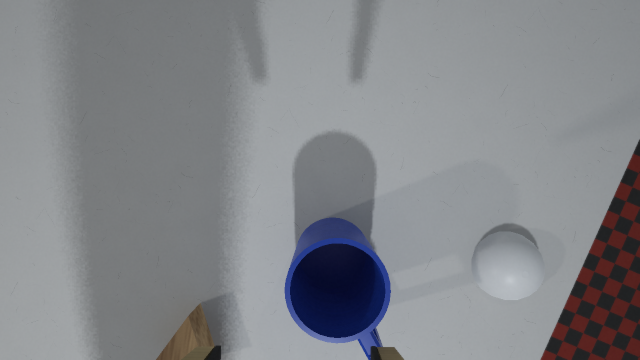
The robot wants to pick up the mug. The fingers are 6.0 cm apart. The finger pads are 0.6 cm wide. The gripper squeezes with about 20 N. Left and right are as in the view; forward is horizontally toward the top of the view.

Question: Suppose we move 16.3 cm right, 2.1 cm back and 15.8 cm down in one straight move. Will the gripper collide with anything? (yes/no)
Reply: yes
